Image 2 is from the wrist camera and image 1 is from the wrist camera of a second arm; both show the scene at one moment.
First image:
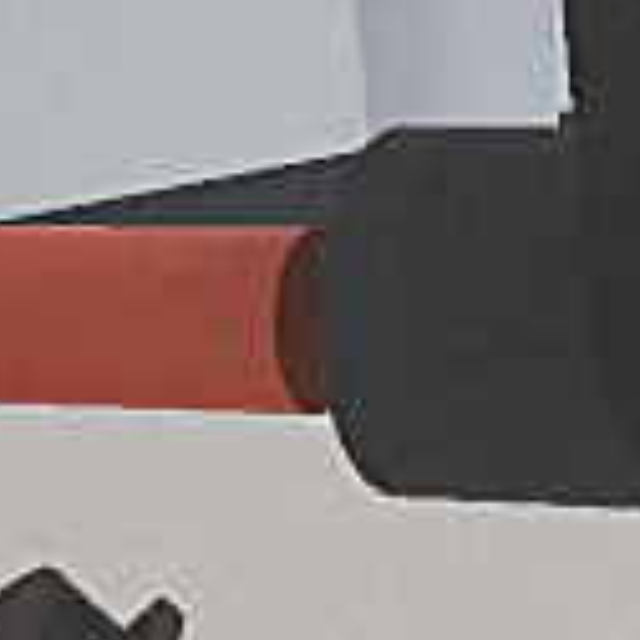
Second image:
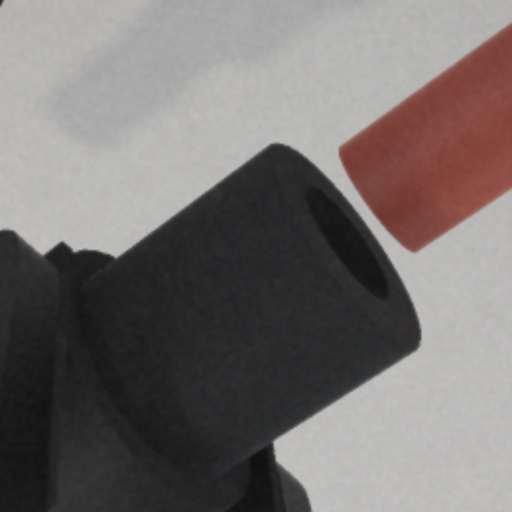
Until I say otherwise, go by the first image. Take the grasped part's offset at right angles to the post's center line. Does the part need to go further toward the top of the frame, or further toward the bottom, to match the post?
Further toward the bottom
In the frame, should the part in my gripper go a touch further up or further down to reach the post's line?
down
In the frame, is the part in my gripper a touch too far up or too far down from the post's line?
up
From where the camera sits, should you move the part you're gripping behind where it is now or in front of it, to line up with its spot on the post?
In front
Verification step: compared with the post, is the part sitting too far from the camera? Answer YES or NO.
YES
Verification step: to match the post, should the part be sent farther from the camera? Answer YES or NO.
NO
